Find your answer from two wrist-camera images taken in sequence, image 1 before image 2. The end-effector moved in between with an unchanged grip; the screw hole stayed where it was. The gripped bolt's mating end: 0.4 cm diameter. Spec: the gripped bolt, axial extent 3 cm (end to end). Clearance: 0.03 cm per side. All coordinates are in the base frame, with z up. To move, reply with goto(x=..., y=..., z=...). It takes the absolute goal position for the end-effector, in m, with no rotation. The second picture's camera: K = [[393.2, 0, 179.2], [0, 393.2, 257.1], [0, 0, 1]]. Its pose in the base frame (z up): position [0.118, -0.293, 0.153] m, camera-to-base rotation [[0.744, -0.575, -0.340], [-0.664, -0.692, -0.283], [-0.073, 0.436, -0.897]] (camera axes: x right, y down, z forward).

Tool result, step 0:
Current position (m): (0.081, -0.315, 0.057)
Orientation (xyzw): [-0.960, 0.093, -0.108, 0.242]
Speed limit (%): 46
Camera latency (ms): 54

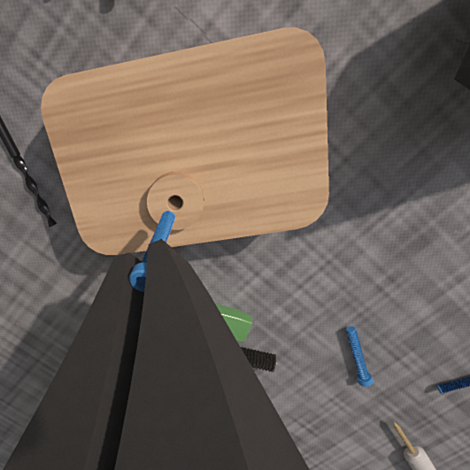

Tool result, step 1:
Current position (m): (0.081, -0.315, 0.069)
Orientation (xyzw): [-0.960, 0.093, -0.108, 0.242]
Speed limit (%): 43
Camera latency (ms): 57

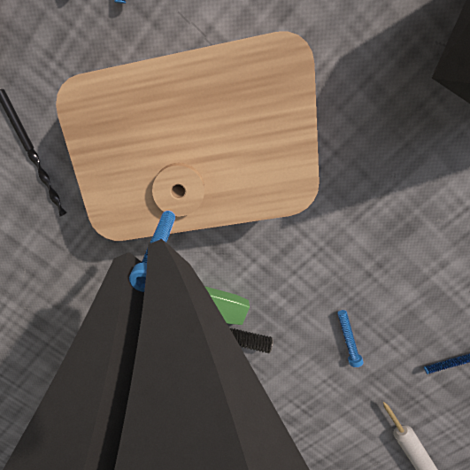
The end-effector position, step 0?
(0.081, -0.315, 0.057)
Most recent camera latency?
57 ms
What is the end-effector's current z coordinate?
0.069
